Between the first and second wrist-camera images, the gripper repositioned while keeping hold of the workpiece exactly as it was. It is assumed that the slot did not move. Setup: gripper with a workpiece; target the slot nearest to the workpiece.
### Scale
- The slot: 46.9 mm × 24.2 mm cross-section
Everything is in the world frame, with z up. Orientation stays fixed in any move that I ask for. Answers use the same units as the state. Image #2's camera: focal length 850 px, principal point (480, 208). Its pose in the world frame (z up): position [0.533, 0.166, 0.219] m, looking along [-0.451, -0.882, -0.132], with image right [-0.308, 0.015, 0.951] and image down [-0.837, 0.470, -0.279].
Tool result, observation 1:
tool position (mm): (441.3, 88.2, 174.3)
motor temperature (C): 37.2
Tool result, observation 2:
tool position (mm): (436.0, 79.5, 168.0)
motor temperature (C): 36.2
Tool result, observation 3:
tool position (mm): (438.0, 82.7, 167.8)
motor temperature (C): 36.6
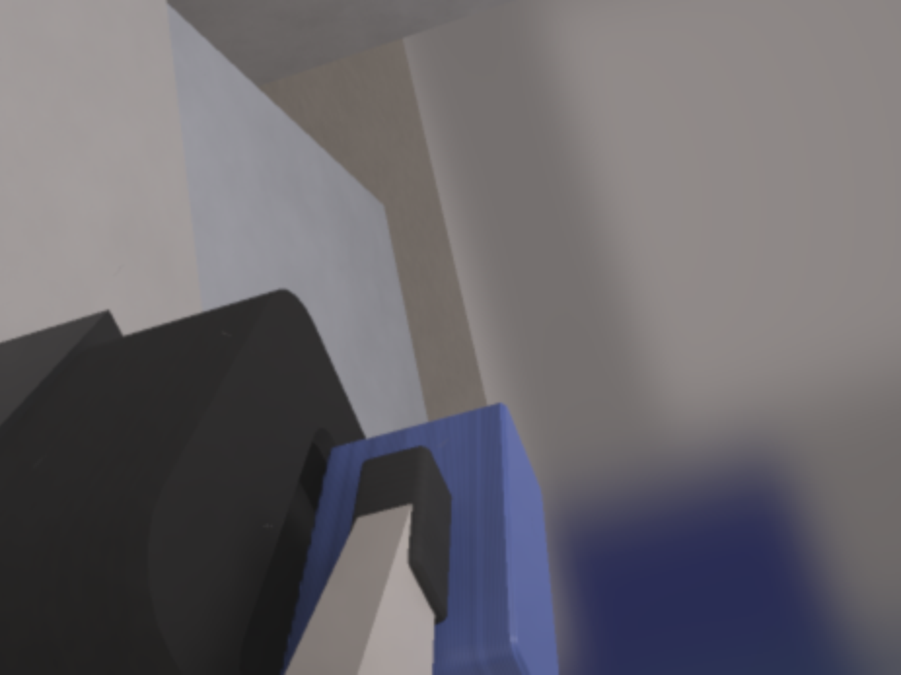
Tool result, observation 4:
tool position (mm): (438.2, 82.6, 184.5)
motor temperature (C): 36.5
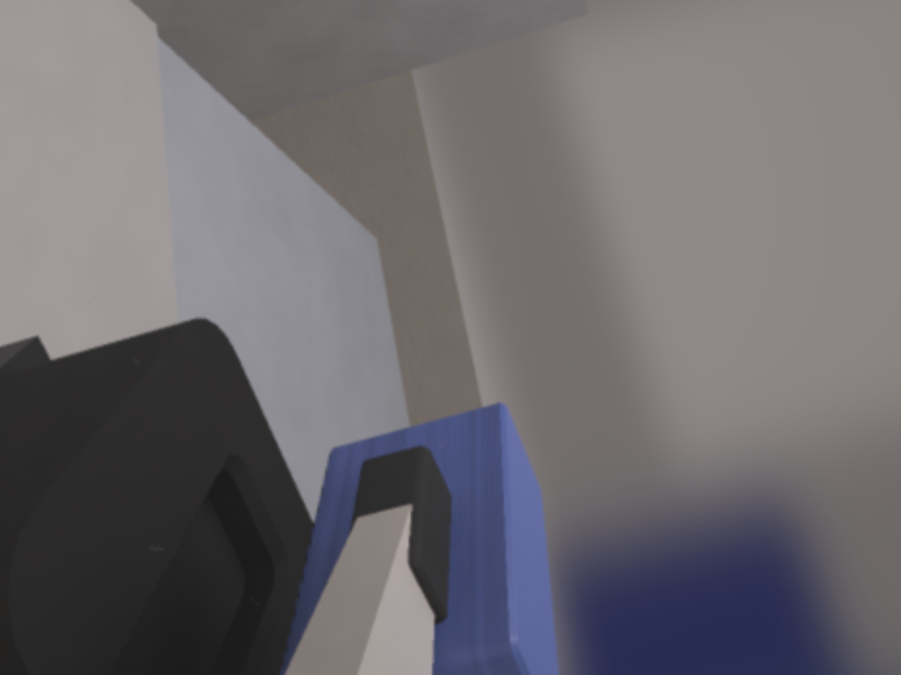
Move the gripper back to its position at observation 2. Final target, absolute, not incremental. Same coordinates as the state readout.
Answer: (436.0, 79.5, 168.0)
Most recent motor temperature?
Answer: 36.5 C
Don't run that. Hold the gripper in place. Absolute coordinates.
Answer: (438.2, 82.6, 184.5)
